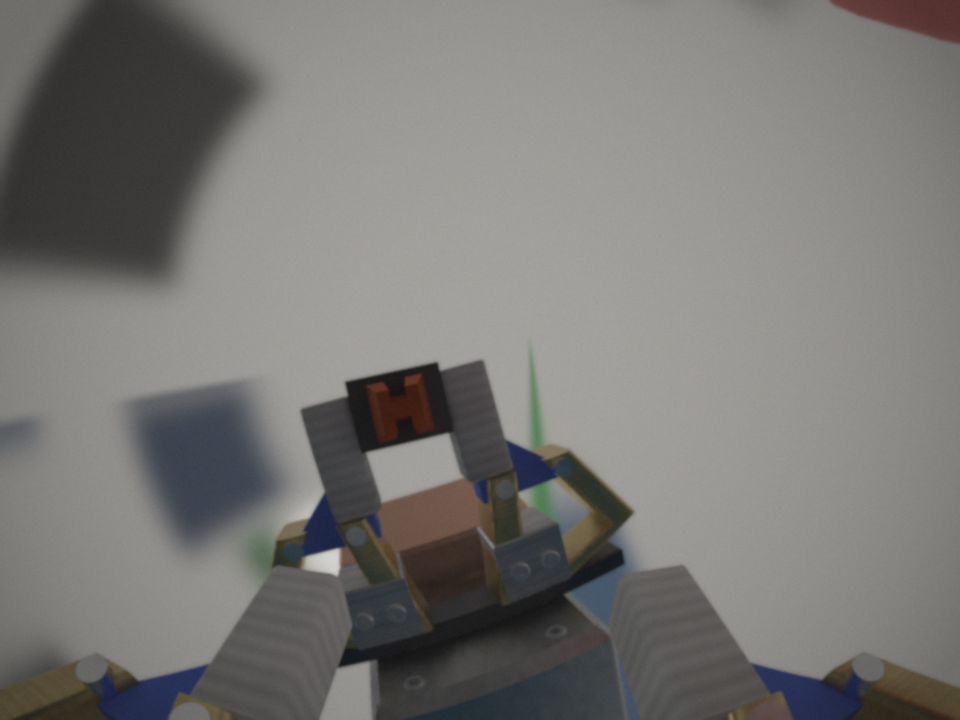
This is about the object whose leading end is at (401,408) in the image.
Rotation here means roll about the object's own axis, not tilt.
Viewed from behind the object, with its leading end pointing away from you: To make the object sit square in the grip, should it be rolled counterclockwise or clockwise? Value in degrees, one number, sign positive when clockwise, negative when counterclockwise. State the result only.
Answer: +3

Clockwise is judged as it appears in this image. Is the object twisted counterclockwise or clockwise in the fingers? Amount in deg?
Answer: clockwise, 3°
